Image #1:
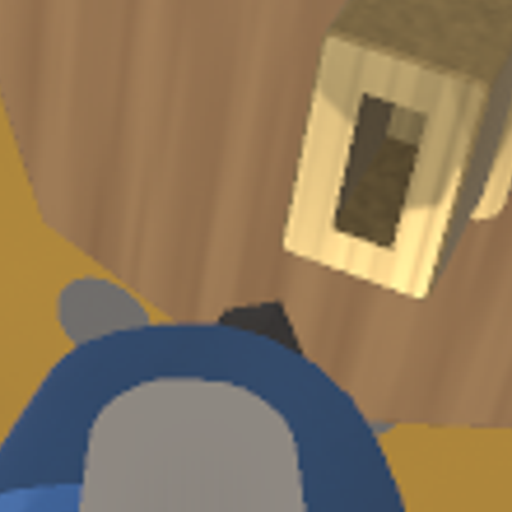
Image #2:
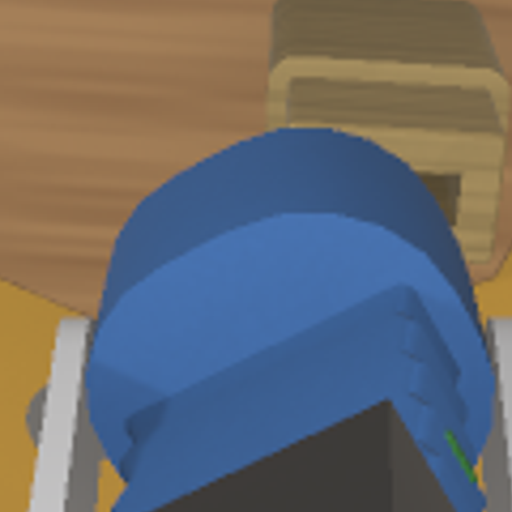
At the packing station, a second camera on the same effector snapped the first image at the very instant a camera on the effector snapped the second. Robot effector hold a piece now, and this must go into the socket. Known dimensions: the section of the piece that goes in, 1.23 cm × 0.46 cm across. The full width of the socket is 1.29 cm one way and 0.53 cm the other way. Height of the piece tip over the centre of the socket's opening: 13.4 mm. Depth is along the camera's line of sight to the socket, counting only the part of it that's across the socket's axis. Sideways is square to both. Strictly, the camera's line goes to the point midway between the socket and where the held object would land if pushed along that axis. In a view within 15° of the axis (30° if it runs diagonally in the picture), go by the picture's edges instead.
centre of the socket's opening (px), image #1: x=377, y=174
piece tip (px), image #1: x=282, y=366
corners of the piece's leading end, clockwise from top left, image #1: x=229, y=308, x=280, y=300, x=333, y=422, x=284, y=428
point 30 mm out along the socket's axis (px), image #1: x=237, y=411
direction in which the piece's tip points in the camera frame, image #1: [0.35, -0.70, 0.62]
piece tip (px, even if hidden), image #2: x=288, y=228
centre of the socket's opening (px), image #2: x=392, y=195
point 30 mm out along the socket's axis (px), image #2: x=411, y=325
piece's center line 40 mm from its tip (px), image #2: x=292, y=463
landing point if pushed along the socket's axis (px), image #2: x=289, y=176
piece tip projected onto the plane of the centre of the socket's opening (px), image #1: x=339, y=268
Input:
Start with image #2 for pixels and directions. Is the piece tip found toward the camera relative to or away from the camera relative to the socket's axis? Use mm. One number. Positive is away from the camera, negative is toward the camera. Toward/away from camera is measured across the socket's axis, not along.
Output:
-2.6
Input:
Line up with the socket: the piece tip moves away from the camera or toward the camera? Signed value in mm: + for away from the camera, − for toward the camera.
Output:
2.6
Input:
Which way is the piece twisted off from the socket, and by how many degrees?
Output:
Counterclockwise, 32°
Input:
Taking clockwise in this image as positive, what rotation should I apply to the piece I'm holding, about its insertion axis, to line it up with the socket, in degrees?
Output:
+32°
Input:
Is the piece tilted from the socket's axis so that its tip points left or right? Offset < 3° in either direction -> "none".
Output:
none
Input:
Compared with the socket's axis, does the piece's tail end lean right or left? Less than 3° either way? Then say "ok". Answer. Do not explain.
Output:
ok
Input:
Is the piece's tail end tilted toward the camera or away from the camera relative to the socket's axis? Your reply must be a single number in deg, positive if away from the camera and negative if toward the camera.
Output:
2
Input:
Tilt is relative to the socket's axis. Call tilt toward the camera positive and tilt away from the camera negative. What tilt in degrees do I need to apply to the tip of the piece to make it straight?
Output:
-2°
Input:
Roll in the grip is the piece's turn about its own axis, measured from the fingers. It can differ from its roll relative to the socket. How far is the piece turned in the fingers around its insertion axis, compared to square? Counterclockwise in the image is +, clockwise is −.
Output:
28°
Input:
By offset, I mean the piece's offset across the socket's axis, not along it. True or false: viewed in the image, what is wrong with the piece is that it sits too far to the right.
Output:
False
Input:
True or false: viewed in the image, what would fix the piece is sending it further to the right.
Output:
True
